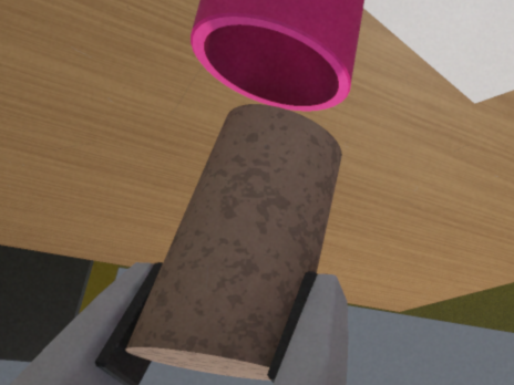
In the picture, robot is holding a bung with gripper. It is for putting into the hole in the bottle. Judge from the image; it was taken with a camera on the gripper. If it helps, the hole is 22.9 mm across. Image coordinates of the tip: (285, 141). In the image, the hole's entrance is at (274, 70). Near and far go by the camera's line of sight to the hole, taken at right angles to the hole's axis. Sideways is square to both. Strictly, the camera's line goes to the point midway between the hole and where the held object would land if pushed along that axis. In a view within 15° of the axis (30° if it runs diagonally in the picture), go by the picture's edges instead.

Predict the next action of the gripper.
Tilt the bung's rear end 5.2 degrees to the right and 4.7 degrees away from the viewer, pivoting on its tip. Move the bung 0.0042 m to the left and 0.0031 m toward the viewer. Then slide it straight in.
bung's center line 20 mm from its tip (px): (255, 238)
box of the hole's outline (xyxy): [203, 25, 339, 106]
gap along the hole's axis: 0.0117 m
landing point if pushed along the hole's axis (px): (296, 86)
